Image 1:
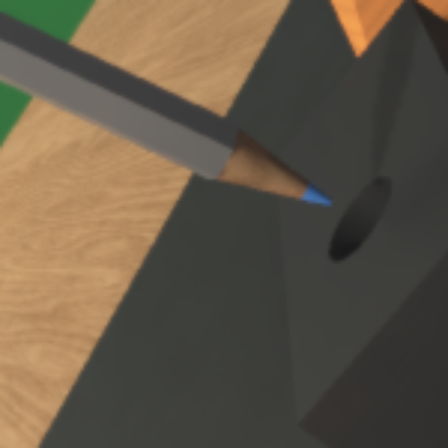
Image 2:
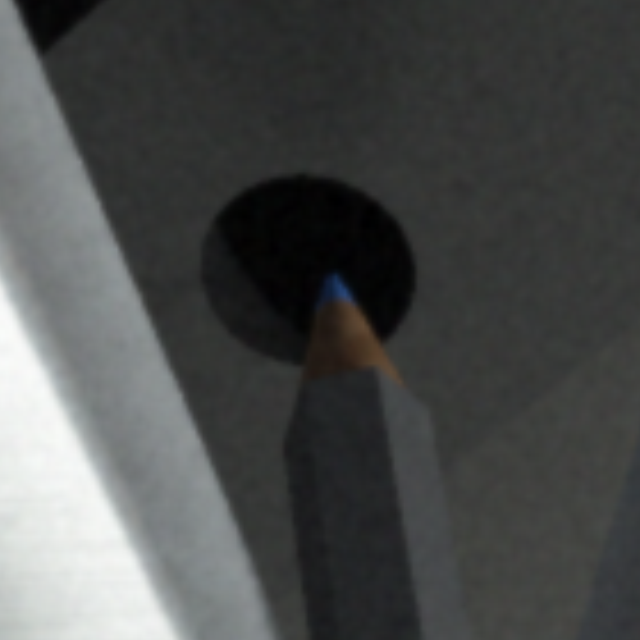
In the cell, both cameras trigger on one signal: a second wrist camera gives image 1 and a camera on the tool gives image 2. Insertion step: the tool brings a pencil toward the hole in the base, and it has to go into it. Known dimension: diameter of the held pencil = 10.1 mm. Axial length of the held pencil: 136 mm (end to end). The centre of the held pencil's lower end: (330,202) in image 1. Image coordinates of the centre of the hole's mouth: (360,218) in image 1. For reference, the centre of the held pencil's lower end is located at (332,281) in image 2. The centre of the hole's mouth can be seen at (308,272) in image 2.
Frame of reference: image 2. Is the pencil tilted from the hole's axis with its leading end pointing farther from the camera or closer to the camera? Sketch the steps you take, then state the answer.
Leading end at (332,281)
30 mm back along its center line: (373,535)
If it were straight, that would be at (309,507)
The difference has a component of 23.6 px farther from the camera
At about 13.14 px/mm, that's 23.6 / 13.14 = 1.8 mm
Its back end leans asin(1.8 / 30) = 3° that way, so its leading end points closer to the camera
=> Closer

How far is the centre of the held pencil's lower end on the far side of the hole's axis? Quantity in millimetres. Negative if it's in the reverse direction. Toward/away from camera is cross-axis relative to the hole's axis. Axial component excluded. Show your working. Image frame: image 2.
Image 2: leading end at (332,281), hole at (308,272)
Image 1: leading end at (330,202), hole at (360,218)
Let g be the gap along the axis, d the offset away from image 2's camera, and s the offset to the right in image 2
s ≈ 1.7 mm
In image 2 it looks 0.4 mm out along the axis: 0.48 g + 0.88 d - 0.01 s = 0.4
In image 1 it looks 4.8 mm out along the axis: 0.95 g + 0.29 d - 0.12 s = 4.8
Solving: g = 6.1 mm, d = -2.9 mm
=> -2.9

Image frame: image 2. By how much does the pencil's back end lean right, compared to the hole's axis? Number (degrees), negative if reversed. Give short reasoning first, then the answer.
Leading end at (332,281)
30 mm back along its center line: (373,535)
If it were straight, that would be at (309,507)
The difference has a component of 67.0 px right
At about 15.63 px/mm, that's 67.0 / 15.63 = 4.3 mm
Its back end leans asin(4.3 / 30) = 8° that way, so its leading end points left
=> 8

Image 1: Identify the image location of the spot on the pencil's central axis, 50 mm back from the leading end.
(30,60)

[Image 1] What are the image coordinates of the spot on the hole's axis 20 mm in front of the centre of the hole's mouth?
(251,144)

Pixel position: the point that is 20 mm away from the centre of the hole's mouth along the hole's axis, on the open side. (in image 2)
(292,413)

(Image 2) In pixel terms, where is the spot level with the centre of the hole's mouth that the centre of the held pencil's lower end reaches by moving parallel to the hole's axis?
(336,240)

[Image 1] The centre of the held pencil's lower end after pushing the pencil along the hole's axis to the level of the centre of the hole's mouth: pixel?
(364,225)
